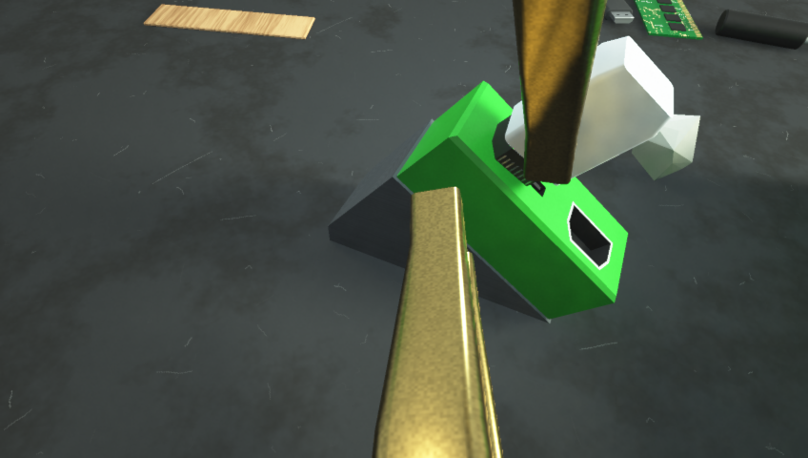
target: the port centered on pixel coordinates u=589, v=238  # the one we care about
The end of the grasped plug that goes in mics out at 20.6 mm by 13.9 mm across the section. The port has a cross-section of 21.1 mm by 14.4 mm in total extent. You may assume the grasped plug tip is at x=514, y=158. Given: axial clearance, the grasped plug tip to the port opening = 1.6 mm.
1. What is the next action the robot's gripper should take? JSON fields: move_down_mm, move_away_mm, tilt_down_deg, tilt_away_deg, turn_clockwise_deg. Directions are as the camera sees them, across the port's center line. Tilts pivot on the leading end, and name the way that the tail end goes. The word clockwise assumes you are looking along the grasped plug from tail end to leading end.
{"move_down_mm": 34.7, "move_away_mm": 20.3, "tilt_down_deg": 0, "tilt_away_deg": 0, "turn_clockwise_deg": 7}
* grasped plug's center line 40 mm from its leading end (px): x=627, y=90
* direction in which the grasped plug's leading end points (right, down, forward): [-0.56, 0.34, 0.75]
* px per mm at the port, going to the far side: 1.6
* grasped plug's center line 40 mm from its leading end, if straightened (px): x=627, y=90
